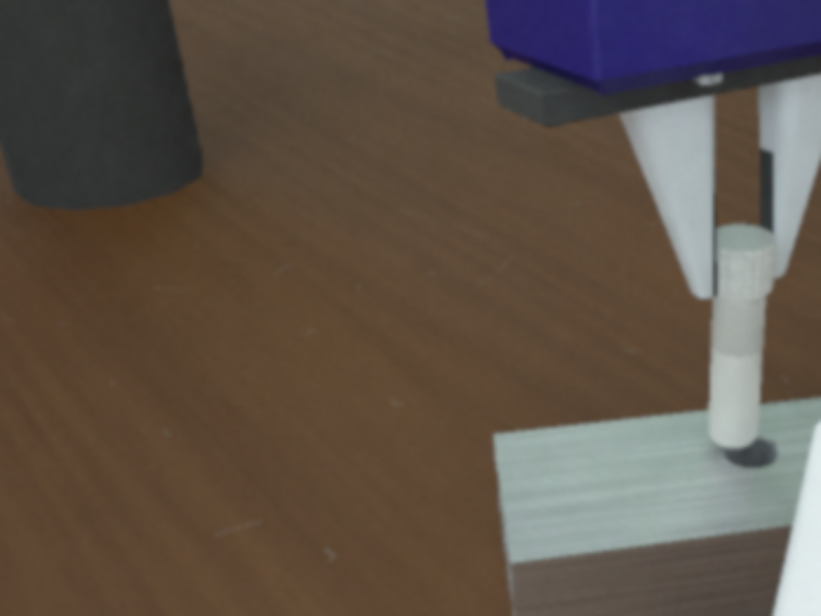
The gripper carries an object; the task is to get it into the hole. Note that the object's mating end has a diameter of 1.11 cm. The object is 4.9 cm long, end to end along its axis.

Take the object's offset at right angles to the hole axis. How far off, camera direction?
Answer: 3.6 mm too far from the camera.
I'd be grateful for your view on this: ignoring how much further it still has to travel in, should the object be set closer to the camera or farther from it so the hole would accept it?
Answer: closer
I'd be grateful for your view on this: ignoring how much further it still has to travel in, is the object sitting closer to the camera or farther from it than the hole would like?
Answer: farther
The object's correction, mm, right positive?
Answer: 4.2 mm
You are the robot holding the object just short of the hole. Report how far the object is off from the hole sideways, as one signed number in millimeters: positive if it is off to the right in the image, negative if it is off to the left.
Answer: -4.2 mm
